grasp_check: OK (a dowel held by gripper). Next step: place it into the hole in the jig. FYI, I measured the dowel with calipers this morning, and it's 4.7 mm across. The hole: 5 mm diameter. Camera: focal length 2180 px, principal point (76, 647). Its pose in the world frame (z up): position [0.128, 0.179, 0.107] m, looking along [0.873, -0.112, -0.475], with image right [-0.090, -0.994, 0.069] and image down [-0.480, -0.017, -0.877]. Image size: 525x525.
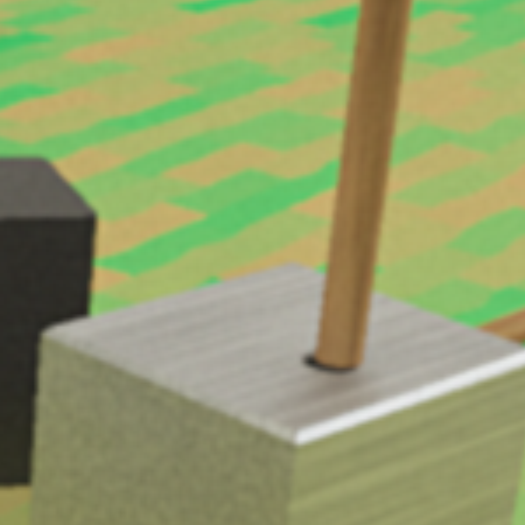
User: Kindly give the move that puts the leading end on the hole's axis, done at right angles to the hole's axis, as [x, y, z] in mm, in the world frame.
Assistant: [-0.6, 1.0, 0.0]

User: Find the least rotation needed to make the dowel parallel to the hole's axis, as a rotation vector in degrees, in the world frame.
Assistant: [0, 0, 0]

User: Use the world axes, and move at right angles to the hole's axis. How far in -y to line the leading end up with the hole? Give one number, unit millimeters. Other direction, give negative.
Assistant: -1.0

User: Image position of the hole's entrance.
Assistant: (330, 361)

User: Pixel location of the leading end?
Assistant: (338, 358)

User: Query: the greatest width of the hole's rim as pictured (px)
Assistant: 52 px

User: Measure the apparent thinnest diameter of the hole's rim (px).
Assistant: 18 px

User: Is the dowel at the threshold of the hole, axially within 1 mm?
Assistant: Yes

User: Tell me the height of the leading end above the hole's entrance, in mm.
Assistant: 0.1 mm

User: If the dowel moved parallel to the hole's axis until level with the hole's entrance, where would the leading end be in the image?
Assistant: (338, 359)
